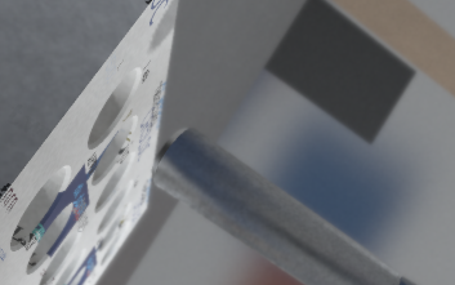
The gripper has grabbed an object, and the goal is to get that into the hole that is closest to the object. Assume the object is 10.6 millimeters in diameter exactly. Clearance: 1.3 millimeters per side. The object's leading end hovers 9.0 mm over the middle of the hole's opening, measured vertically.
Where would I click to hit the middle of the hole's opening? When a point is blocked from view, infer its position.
[115, 109]
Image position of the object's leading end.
[168, 152]
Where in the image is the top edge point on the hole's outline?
[138, 71]
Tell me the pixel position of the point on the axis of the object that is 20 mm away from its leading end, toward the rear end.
[280, 228]
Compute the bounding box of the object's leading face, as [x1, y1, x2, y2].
[151, 128, 185, 174]
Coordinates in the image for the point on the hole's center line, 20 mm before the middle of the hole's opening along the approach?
[237, 186]
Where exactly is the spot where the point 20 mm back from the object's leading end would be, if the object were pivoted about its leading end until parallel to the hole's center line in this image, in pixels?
[283, 224]
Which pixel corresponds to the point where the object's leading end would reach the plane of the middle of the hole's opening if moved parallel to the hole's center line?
[111, 115]
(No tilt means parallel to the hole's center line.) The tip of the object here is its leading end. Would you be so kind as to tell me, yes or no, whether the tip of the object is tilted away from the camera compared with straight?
Yes
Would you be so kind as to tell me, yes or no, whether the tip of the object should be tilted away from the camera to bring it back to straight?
No
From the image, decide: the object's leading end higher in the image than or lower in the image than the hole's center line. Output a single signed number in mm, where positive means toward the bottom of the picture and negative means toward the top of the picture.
1.1
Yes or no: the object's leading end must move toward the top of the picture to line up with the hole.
Yes
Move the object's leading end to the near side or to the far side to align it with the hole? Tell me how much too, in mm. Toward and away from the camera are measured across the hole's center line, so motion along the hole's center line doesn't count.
0.5 mm to the near side
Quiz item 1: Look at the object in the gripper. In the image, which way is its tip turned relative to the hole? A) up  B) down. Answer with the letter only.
A
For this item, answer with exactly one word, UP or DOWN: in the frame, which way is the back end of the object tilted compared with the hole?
DOWN
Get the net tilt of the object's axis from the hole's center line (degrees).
8
